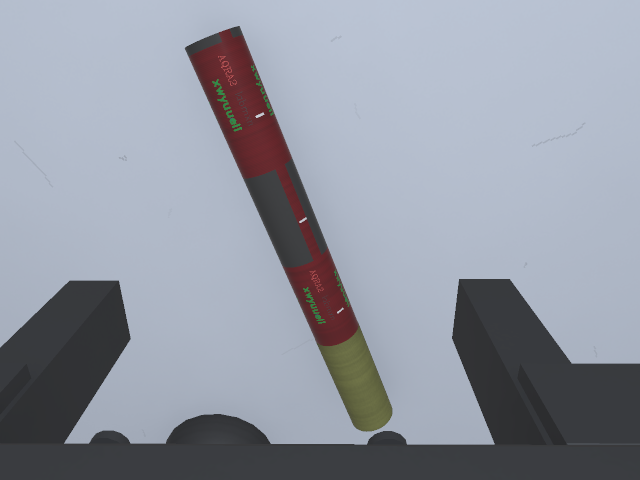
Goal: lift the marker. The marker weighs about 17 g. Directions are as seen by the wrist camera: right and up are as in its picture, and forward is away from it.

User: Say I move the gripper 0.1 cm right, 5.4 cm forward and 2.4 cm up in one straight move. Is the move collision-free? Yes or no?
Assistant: No

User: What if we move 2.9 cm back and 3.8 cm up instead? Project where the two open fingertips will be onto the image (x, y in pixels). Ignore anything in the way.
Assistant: (65, 132) and (497, 128)
